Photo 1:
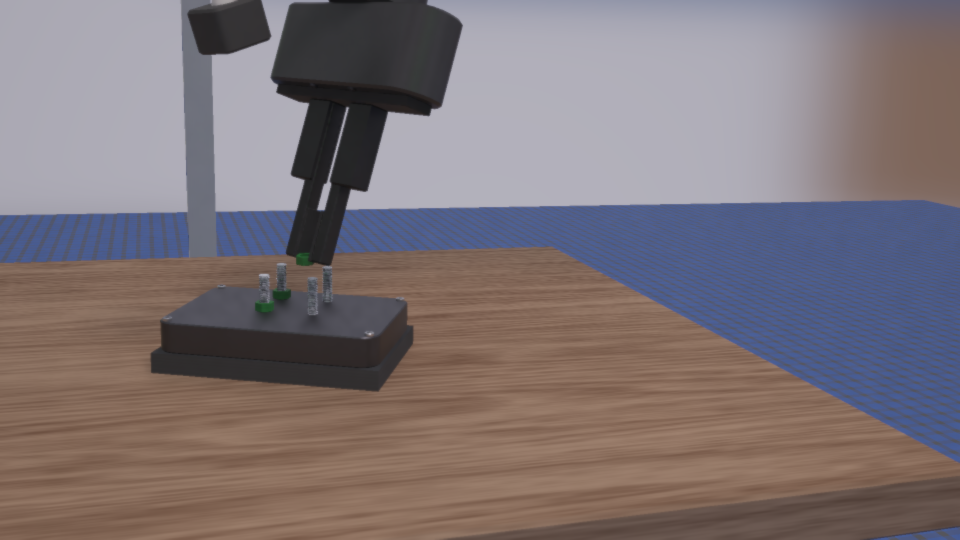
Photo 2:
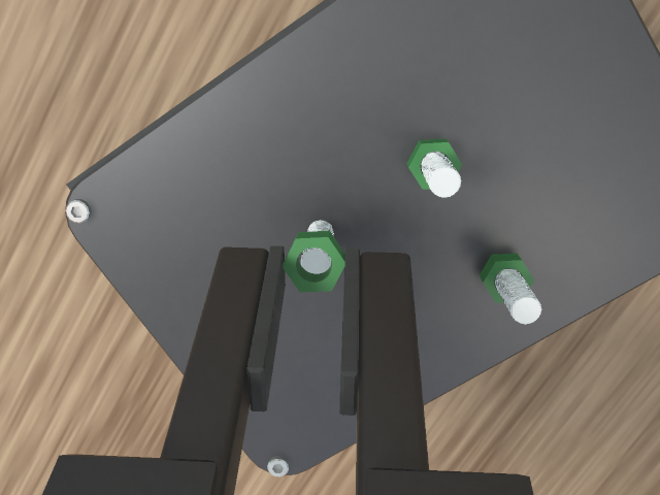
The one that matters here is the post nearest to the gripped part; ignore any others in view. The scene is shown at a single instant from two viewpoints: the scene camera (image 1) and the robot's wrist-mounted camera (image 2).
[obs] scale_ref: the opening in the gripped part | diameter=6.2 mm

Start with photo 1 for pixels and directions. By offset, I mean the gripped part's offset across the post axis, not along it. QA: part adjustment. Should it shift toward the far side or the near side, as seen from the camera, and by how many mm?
Far side, 2.2 mm

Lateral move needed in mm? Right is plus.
3.7 mm

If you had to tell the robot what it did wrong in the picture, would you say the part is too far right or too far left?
I'd say it's too far left.

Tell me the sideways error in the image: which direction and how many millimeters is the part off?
Left, 3.7 mm
